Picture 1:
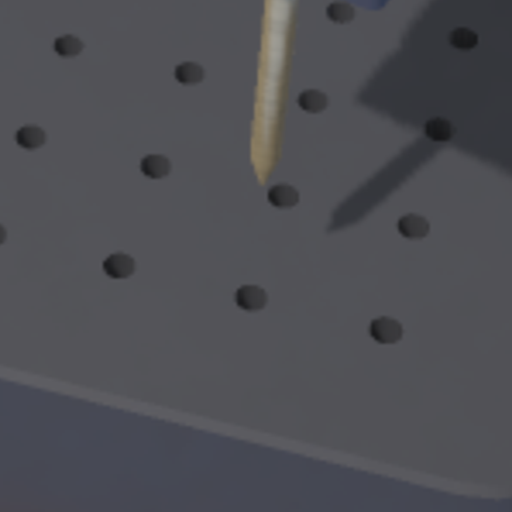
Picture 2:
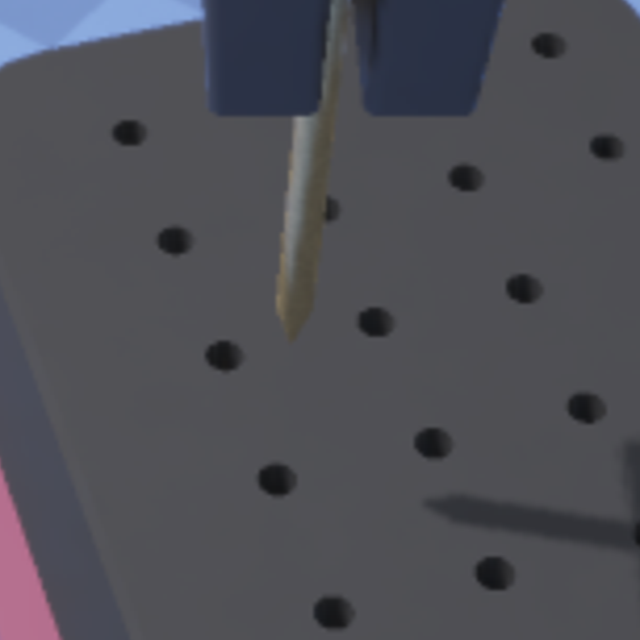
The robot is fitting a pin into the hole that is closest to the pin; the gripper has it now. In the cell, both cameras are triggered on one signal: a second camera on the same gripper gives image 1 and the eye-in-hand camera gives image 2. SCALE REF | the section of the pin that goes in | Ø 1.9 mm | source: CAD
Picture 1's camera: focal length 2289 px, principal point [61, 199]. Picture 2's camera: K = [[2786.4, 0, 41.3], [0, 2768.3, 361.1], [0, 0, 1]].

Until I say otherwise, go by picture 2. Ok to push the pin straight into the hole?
Yes. It's lined up and straight, so guide it straight in.
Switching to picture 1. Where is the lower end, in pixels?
[262, 183]
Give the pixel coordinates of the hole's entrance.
[251, 297]
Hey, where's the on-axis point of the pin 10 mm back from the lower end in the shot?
[274, 73]
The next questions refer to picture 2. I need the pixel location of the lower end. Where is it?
[291, 340]
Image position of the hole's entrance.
[277, 479]
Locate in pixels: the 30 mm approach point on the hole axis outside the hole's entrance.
[321, 85]
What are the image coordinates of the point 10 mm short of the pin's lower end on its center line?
[305, 207]
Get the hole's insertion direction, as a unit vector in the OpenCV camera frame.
[0.00, 0.63, 0.78]
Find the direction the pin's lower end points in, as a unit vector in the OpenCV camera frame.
[0.00, 0.63, 0.78]
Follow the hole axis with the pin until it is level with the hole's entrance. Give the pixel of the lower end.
[275, 478]
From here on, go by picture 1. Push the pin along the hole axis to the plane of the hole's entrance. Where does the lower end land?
[250, 298]
